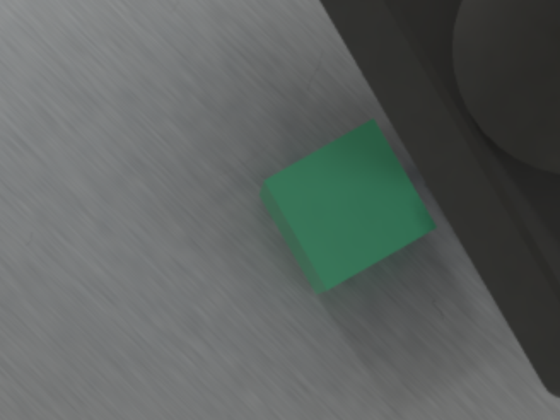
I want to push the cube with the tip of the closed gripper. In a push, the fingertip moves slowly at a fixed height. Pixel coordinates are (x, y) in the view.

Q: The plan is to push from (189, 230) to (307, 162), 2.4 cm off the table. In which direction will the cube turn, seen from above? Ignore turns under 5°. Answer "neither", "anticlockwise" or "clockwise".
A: clockwise
